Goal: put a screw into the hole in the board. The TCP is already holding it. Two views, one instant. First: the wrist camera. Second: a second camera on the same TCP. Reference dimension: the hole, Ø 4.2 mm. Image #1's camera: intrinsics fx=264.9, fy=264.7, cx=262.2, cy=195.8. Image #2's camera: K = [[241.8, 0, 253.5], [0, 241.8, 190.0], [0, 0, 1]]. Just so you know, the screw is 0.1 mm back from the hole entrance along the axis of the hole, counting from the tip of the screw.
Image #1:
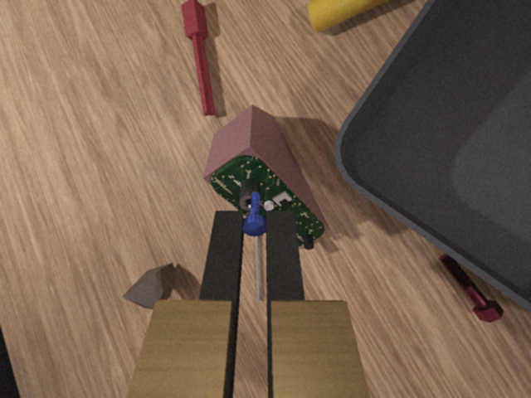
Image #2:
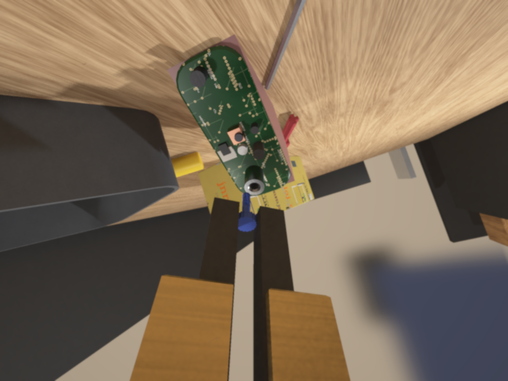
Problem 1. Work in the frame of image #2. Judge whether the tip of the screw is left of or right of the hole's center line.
Left
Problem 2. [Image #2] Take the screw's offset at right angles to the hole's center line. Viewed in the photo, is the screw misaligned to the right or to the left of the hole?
Left
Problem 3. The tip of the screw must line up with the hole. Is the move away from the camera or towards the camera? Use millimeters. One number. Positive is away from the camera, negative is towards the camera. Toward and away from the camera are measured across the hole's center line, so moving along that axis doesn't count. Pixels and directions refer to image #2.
-4.8
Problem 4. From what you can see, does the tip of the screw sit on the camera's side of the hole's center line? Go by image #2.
No
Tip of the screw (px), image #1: (255, 194)
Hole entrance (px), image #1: (250, 203)
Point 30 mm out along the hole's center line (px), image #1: (247, 259)
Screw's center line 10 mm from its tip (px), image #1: (255, 211)
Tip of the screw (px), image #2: (246, 195)
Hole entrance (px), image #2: (254, 187)
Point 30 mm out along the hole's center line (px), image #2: (255, 234)
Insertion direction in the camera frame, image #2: [-0.01, -0.64, 0.77]
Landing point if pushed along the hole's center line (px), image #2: (246, 194)
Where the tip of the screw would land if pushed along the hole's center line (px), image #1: (255, 194)
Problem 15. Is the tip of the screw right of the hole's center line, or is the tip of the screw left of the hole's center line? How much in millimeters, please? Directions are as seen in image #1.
2.3 mm right
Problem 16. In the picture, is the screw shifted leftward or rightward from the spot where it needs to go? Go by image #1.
It's shifted rightward.
